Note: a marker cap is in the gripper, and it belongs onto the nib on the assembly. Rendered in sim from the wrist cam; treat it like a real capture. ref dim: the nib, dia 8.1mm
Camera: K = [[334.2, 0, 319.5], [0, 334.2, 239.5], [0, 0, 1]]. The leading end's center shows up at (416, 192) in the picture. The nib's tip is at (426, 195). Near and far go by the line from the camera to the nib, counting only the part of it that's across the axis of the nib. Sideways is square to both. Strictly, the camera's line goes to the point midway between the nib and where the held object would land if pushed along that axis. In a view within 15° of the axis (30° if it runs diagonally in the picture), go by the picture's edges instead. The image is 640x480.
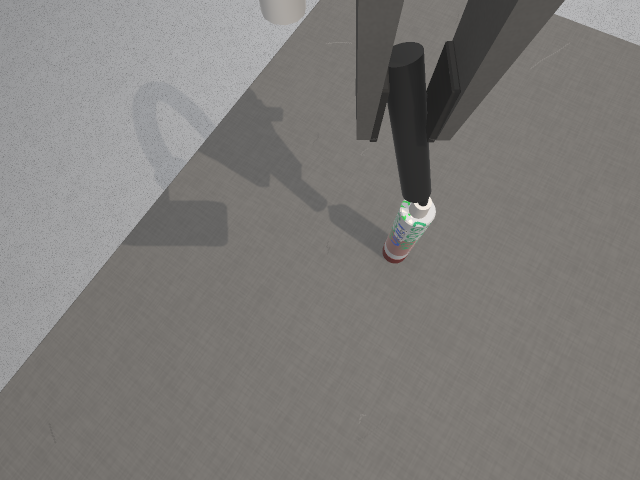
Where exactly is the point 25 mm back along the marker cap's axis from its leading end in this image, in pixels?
(411, 142)
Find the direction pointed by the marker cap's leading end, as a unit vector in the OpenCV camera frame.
[0.30, 0.54, 0.79]
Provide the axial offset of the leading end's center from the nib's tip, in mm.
3
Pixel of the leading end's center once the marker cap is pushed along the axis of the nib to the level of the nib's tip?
(414, 195)
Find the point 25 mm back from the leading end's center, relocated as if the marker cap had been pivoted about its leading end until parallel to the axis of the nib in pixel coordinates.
(432, 158)
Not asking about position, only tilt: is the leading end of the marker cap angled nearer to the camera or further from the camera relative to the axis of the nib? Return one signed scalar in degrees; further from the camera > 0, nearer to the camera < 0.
-8
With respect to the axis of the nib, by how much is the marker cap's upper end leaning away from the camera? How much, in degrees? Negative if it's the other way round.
8
